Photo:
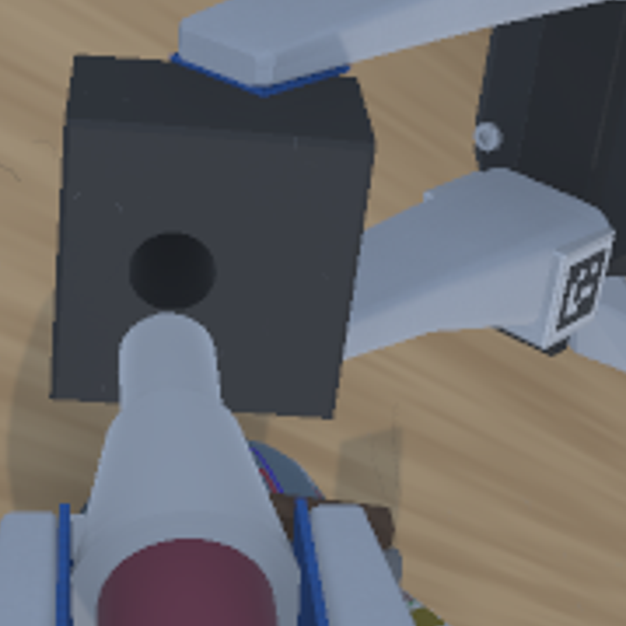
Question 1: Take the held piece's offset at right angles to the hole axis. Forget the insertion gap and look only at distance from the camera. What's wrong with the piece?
Too close to the camera.
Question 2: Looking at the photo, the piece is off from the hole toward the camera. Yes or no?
Yes
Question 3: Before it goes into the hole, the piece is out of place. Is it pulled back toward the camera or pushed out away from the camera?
Pulled back
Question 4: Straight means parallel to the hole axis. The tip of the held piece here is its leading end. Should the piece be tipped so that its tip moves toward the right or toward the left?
Its tip should move toward the right.
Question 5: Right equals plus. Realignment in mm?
1 mm
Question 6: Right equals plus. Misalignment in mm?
-1 mm
